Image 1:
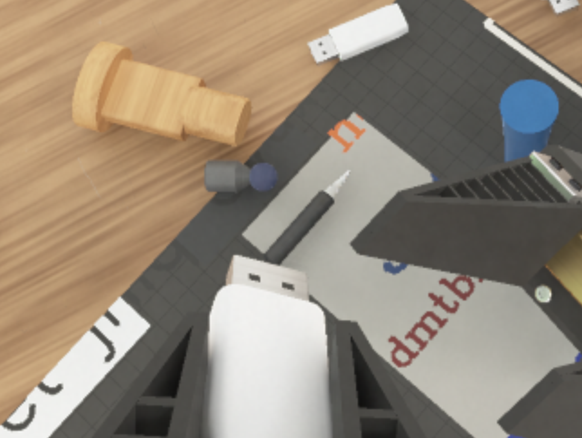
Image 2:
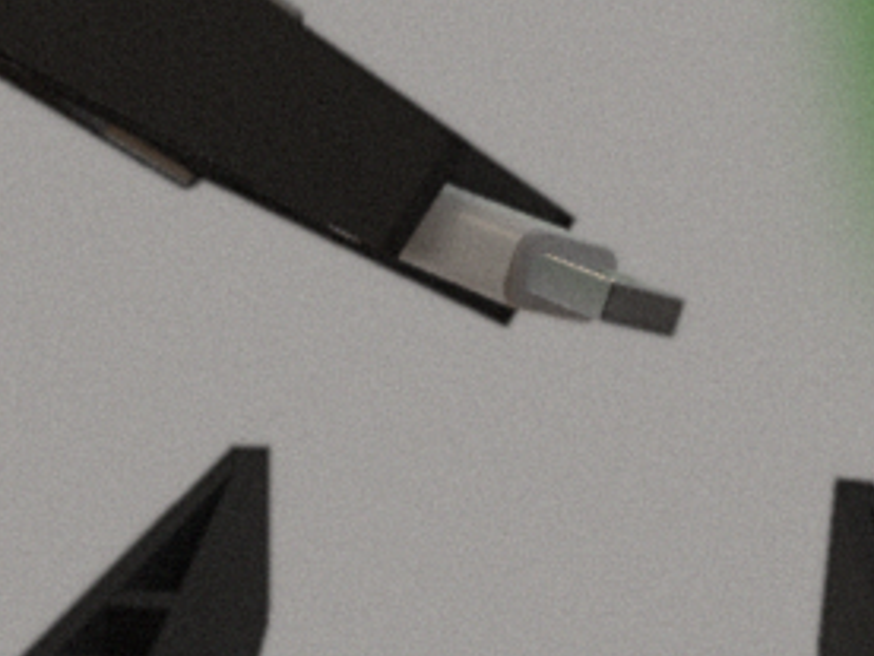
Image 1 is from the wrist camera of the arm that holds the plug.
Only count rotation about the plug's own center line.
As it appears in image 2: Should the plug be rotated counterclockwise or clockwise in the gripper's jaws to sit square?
Clockwise
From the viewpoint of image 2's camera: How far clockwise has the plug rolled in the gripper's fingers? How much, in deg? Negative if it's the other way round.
-14
